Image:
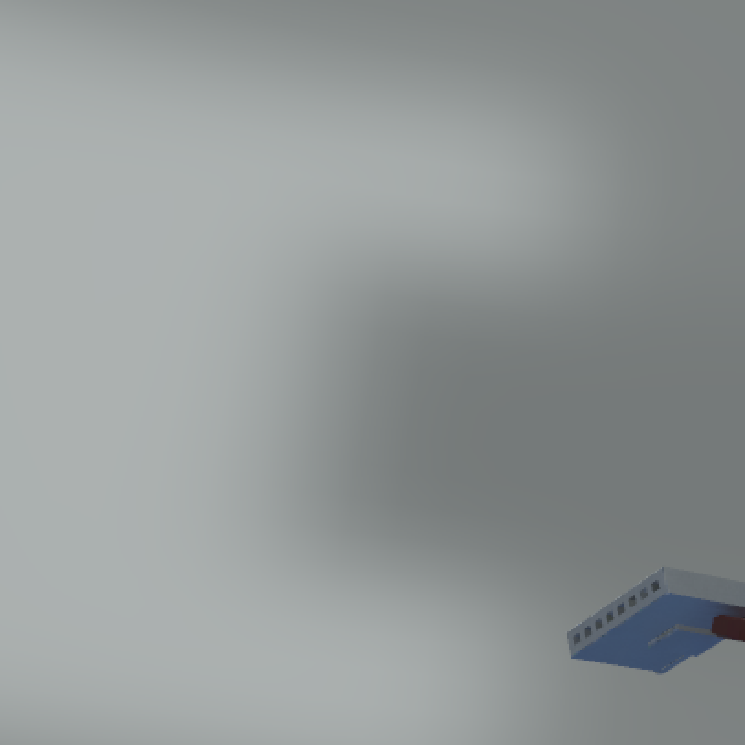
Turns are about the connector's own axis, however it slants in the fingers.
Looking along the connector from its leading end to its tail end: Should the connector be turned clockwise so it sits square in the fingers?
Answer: yes
